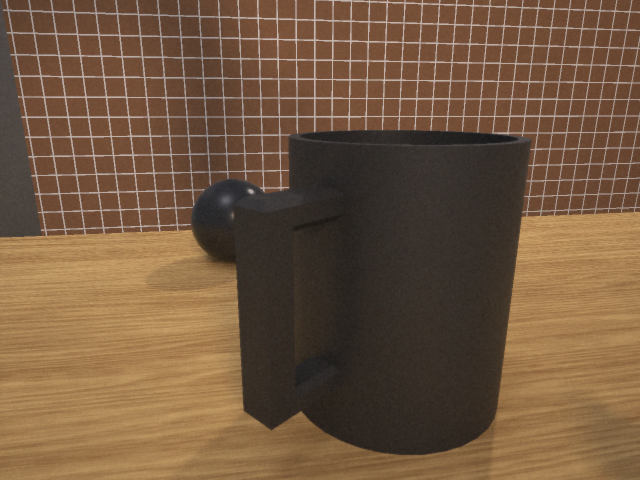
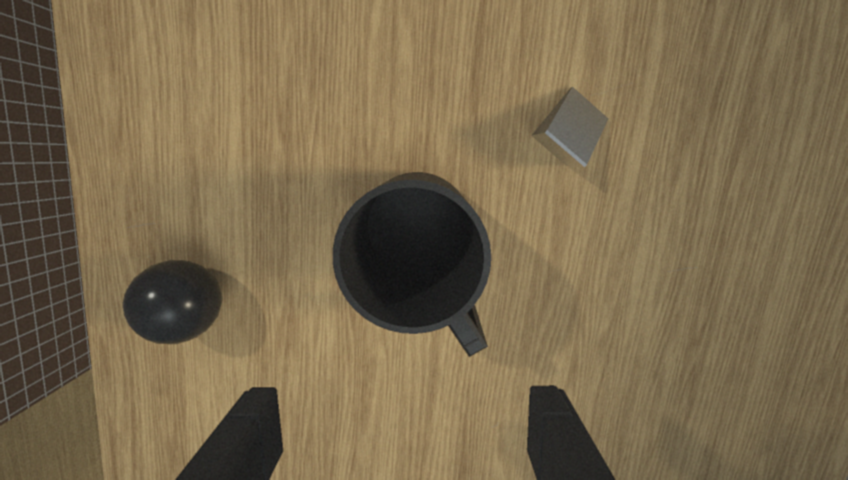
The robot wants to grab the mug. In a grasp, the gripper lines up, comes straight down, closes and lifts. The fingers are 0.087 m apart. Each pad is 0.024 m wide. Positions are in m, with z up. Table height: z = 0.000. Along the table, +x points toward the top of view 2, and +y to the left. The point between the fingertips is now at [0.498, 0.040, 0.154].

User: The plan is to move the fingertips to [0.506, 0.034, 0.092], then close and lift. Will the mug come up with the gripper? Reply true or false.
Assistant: false

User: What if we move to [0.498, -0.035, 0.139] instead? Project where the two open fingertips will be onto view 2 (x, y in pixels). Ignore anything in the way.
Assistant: [486, 396] and [712, 395]

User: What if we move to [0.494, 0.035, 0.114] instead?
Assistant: [324, 369] and [516, 368]

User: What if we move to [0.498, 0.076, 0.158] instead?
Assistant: [173, 427] and [426, 426]

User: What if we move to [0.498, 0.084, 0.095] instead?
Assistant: [238, 341] and [411, 340]

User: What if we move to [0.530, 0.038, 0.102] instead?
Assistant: [320, 285] and [507, 283]

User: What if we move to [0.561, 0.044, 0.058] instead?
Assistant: [327, 207] and [483, 205]

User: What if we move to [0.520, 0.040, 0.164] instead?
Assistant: [263, 379] and [539, 377]

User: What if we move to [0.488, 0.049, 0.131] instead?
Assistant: [282, 405] and [491, 404]
